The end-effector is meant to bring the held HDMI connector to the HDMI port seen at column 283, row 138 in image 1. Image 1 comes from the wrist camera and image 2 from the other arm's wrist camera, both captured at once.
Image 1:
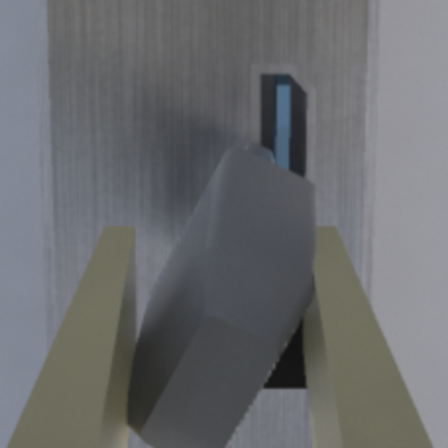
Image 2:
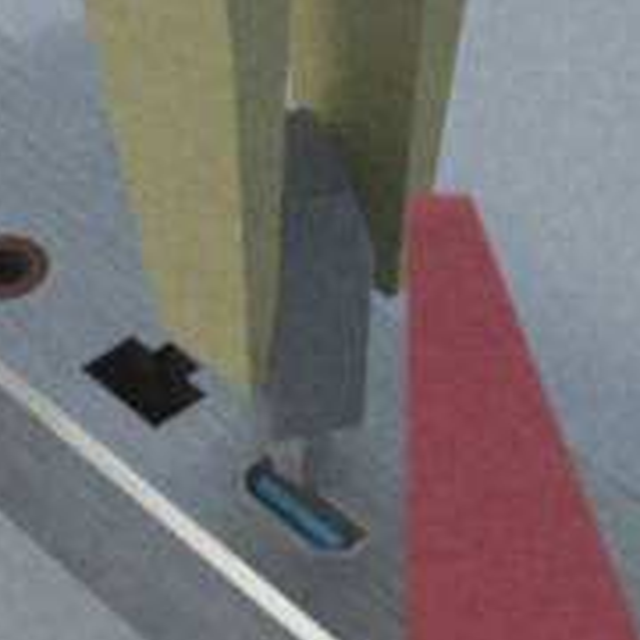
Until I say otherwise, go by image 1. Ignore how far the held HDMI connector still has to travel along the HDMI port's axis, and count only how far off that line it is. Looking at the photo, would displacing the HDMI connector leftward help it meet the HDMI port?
No
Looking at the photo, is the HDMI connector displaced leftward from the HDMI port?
Yes
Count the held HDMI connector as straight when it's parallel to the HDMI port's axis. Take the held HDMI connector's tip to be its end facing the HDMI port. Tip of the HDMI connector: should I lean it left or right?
Left.
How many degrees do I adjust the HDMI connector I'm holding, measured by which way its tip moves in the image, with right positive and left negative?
-5°
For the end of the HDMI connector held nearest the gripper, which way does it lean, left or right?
left
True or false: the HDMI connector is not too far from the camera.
False
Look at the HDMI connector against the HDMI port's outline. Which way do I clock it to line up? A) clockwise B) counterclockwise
B
